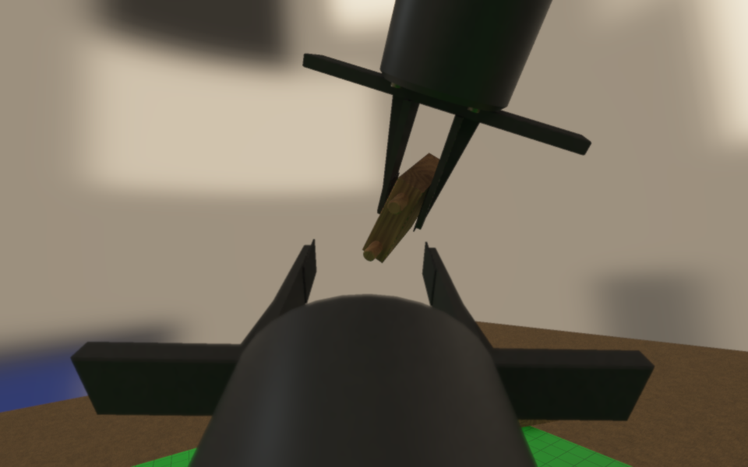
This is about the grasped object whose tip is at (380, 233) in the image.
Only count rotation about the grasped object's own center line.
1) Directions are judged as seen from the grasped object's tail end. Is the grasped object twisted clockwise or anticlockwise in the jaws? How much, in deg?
anticlockwise, 11 degrees
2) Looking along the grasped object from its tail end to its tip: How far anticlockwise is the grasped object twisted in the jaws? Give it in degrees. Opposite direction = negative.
11
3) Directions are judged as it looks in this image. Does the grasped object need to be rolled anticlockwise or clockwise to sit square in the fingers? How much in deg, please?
anticlockwise, 11 degrees
